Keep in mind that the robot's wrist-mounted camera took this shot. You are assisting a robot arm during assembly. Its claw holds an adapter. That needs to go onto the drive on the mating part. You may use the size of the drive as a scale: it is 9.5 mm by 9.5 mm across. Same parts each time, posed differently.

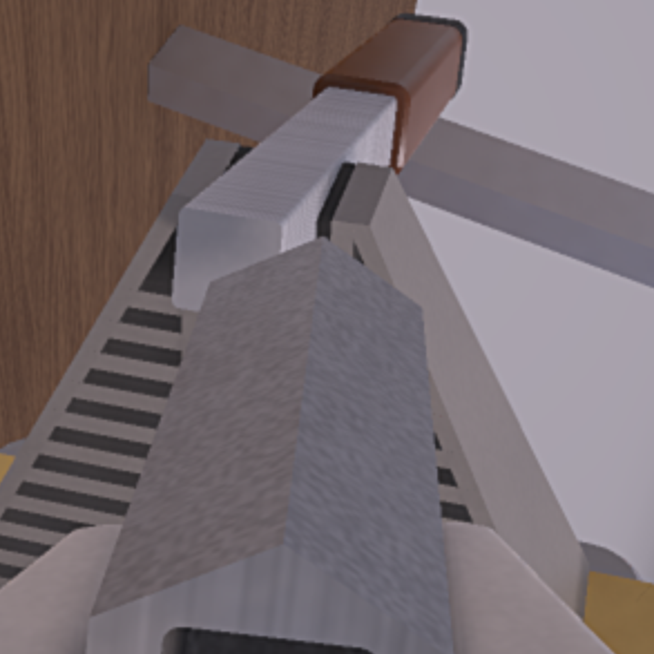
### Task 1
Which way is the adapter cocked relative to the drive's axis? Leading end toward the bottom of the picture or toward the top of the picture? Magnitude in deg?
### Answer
0 degrees
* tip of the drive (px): (226, 265)
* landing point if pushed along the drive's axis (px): (341, 300)
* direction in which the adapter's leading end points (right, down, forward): [0.02, -0.24, 0.97]

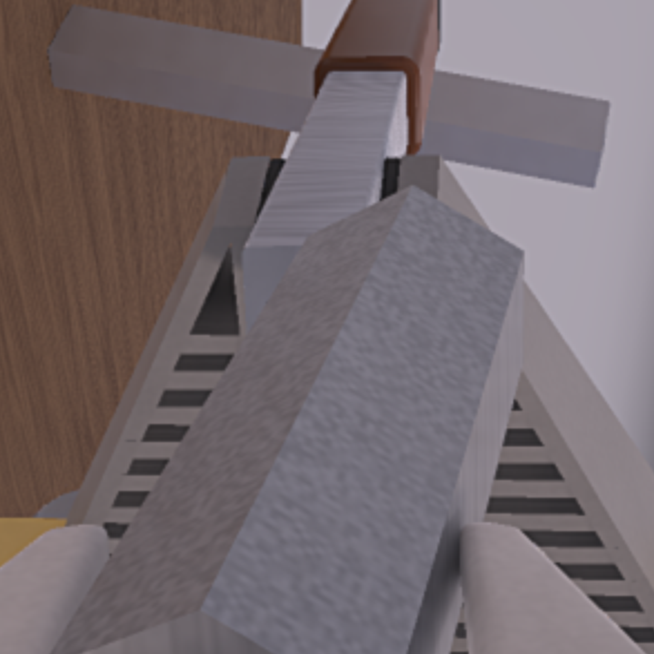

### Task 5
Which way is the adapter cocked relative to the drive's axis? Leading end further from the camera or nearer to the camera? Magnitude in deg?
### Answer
8 degrees nearer
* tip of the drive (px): (303, 301)
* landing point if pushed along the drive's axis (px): (417, 285)
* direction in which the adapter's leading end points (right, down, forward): [0.24, -0.39, 0.89]

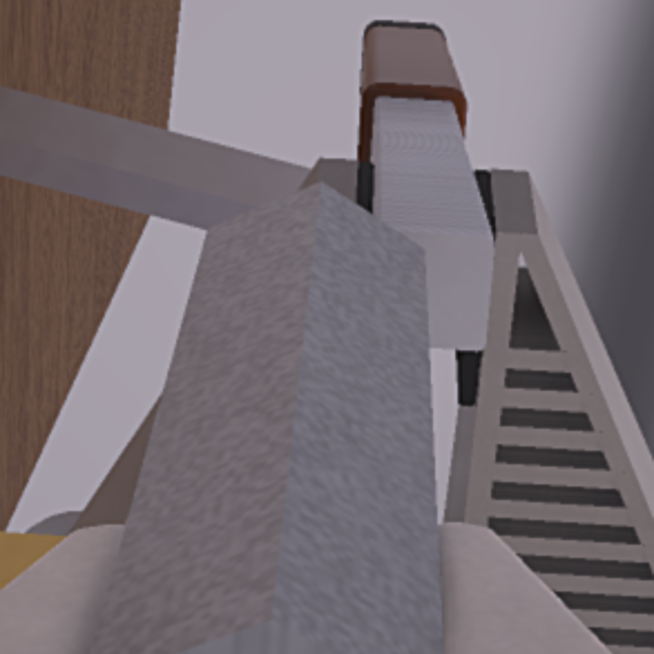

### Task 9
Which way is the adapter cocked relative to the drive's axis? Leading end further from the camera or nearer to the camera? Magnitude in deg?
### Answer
10 degrees nearer
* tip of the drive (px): (430, 291)
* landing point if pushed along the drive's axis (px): (312, 285)
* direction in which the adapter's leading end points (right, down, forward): [0.03, -0.40, 0.92]

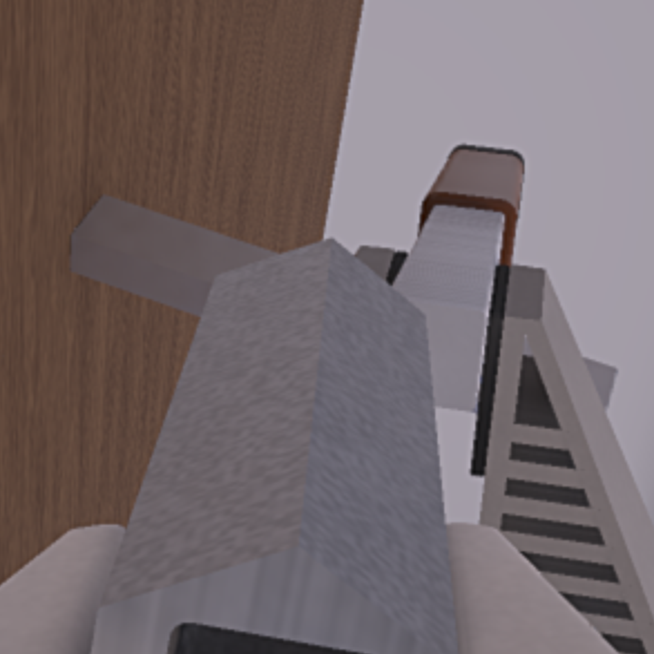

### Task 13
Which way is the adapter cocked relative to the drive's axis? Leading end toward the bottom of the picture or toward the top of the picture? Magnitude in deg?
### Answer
7 degrees up
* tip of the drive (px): (428, 355)
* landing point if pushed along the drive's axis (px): (341, 303)
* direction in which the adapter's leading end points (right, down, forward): [0.02, -0.24, 0.97]
